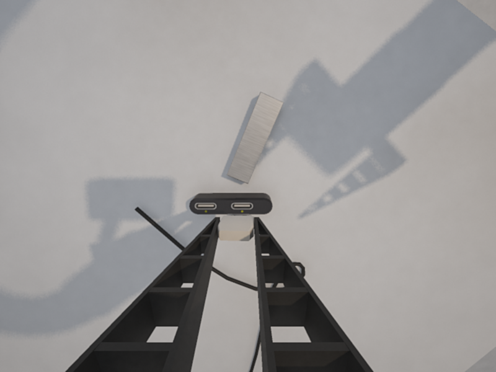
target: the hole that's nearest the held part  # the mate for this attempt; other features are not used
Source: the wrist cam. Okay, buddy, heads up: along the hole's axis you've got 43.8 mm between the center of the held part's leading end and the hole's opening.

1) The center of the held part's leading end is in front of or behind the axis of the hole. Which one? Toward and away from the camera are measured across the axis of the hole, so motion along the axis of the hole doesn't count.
In front
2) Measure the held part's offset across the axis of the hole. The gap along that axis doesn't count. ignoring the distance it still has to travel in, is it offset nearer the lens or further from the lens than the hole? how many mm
nearer the lens, 9.1 mm
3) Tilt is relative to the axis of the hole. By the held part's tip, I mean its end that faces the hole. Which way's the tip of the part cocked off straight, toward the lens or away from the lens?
Away
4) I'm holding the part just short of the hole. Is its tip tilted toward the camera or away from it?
Away from the camera.
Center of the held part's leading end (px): (239, 217)
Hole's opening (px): (242, 206)
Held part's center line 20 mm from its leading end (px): (236, 228)
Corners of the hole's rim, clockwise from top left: (232, 203), (252, 203), (252, 208), (232, 208)
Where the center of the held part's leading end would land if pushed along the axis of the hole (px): (241, 196)
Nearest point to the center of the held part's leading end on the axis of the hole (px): (239, 229)
